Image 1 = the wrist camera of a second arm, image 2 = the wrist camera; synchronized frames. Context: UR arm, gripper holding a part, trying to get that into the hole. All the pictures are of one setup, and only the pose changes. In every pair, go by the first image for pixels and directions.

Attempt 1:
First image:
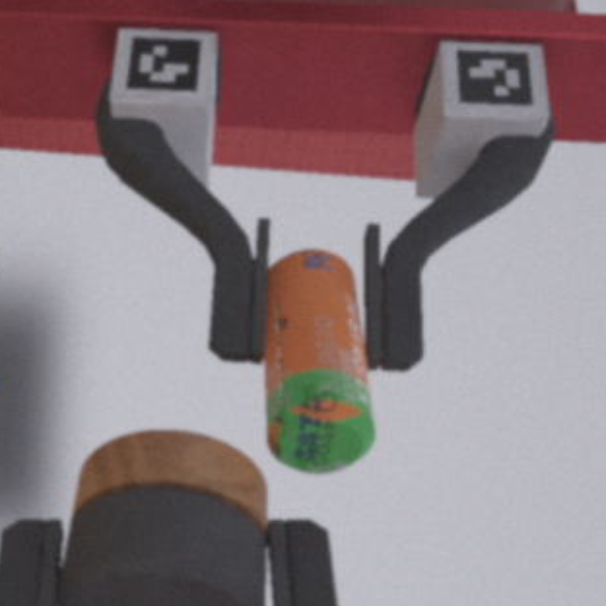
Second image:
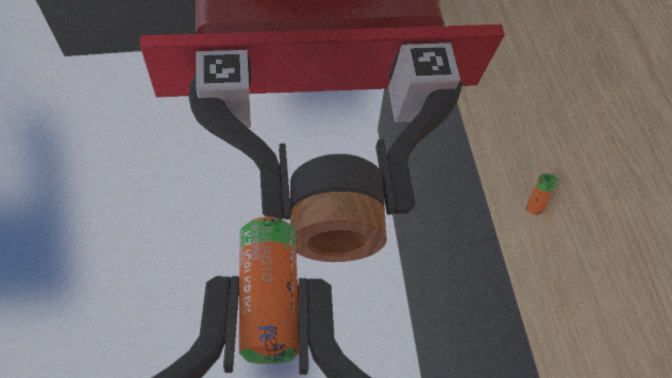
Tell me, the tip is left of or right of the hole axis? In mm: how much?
Right, 22.3 mm
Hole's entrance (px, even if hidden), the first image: (173, 489)
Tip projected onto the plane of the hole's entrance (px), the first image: (321, 451)

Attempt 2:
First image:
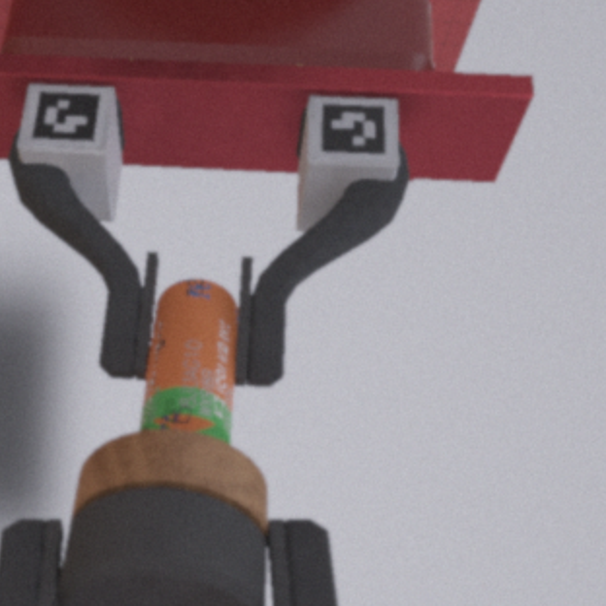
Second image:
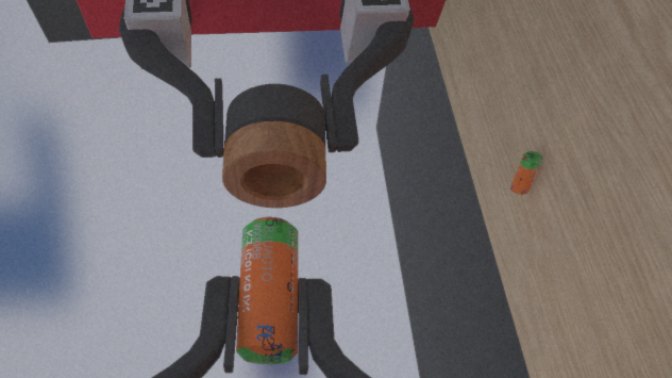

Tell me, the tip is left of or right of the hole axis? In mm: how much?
Right, 1.0 mm
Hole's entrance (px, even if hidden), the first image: (173, 489)
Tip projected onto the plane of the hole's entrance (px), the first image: (177, 509)

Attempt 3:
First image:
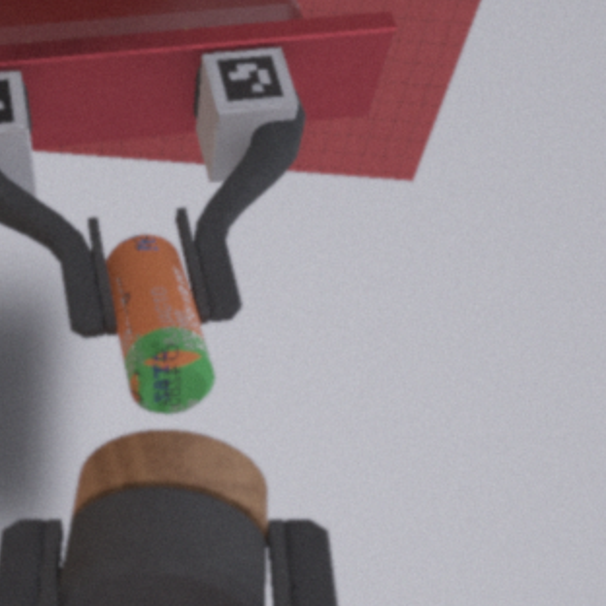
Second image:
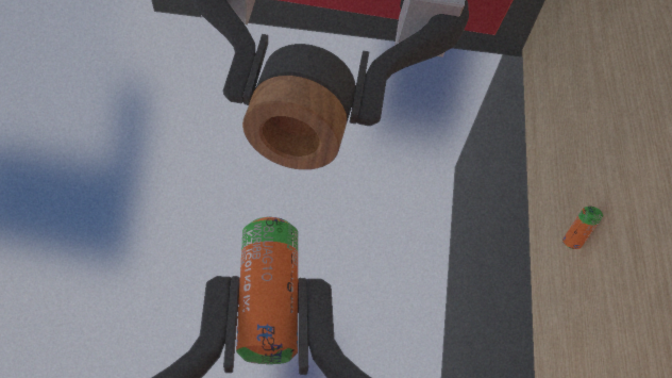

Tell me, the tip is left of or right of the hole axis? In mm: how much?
Left, 1.6 mm
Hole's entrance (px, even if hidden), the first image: (173, 489)
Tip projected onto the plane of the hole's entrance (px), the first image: (161, 510)

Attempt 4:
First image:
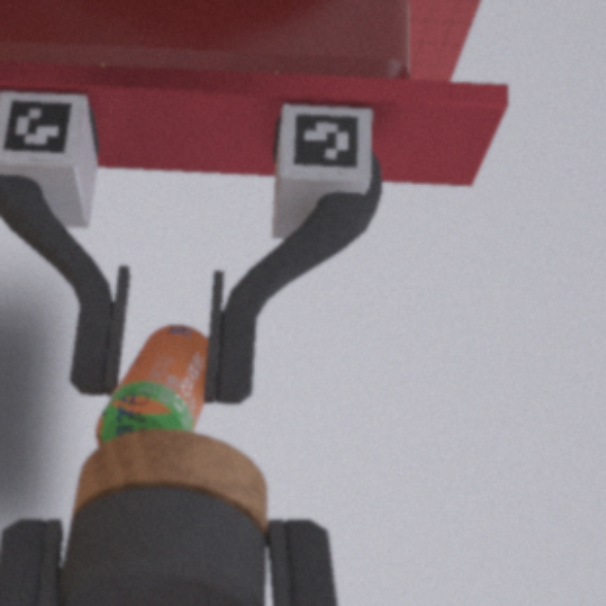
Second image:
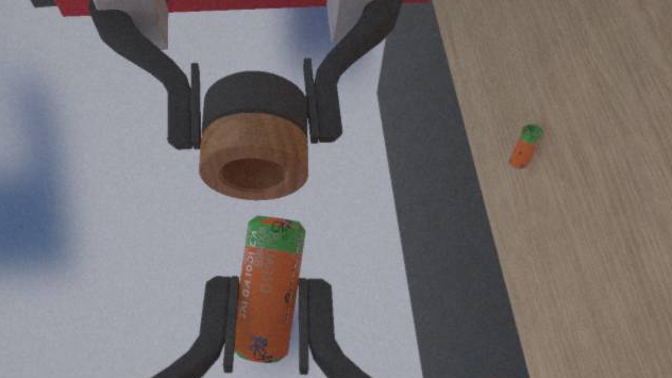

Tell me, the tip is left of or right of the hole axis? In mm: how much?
Left, 6.6 mm
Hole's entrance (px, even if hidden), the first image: (173, 489)
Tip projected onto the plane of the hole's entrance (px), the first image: (130, 497)

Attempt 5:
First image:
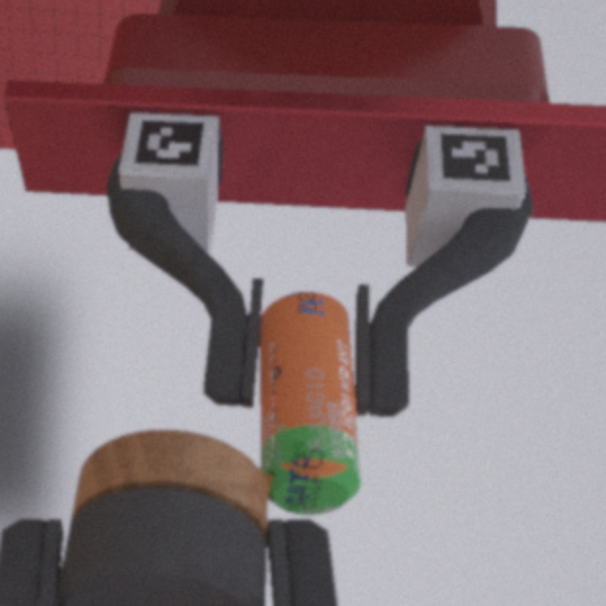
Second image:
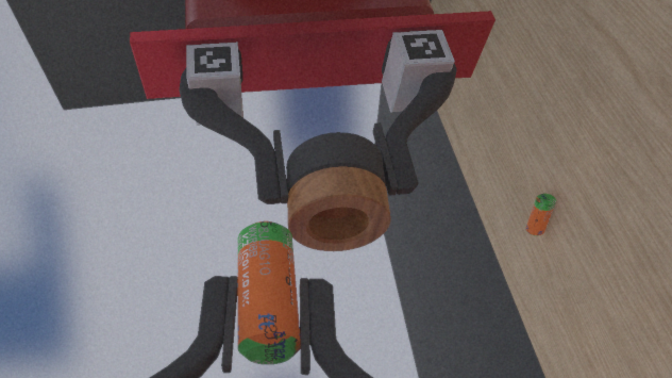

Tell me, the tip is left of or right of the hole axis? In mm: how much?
Right, 21.8 mm
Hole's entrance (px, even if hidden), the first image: (173, 489)
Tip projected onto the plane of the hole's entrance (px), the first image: (310, 504)
